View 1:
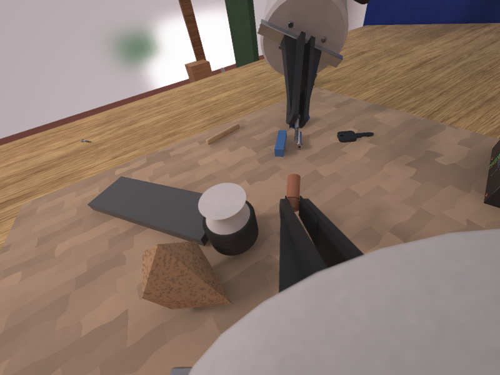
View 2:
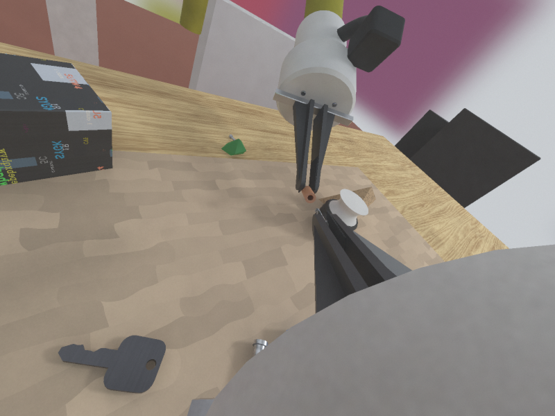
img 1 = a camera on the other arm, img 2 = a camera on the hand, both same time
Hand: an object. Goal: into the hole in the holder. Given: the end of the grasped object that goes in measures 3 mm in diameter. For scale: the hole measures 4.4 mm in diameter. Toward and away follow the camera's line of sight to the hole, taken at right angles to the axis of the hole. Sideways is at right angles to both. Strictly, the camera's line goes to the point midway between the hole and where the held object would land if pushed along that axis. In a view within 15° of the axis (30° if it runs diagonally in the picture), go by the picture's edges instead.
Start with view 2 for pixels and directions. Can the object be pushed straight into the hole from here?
Yes. It's lined up and straight, so guide it straight in.
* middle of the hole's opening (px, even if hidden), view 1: (294, 176)
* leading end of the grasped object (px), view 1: (296, 142)
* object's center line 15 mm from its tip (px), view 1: (297, 125)
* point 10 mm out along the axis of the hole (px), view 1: (294, 163)
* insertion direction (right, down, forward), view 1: [-0.14, 0.92, -0.37]
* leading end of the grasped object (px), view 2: (317, 210)
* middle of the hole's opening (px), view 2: (310, 197)
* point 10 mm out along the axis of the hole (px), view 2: (312, 201)
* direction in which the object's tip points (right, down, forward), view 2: [-0.02, -0.32, 0.95]
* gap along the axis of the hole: 28.1 mm
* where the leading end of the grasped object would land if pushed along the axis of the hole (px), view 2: (310, 197)
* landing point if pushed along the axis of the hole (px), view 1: (294, 176)
